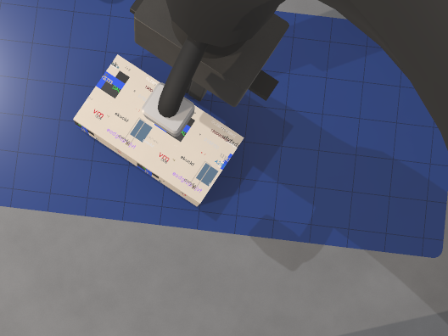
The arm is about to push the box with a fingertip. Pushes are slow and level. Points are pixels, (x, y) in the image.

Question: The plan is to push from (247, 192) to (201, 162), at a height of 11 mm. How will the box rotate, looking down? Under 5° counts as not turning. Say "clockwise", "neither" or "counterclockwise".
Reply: neither
